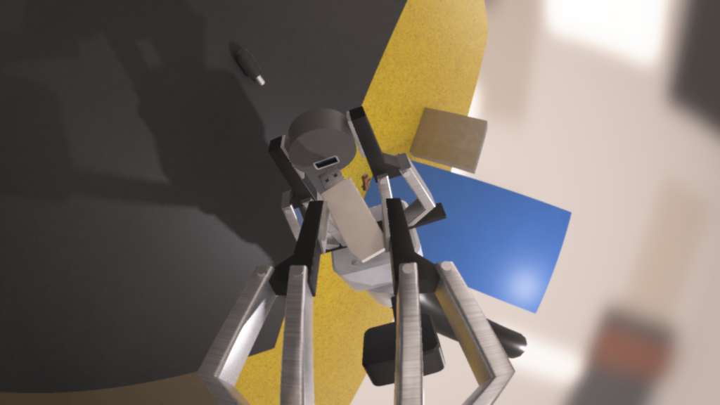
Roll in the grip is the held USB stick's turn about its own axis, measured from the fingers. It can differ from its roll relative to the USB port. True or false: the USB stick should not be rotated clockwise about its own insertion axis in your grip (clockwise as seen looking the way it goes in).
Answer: False
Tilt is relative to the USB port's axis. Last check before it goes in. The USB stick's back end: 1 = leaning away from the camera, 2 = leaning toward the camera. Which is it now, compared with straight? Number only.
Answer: 1
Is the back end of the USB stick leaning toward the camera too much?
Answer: No
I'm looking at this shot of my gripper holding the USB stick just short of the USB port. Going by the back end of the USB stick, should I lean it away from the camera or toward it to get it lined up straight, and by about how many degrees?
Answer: Toward the camera, 5°
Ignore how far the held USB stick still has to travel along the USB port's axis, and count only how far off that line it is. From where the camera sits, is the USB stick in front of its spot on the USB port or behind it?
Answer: behind
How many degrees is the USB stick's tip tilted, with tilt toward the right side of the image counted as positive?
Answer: -17°
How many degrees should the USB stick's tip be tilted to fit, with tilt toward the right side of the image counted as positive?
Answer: 17°
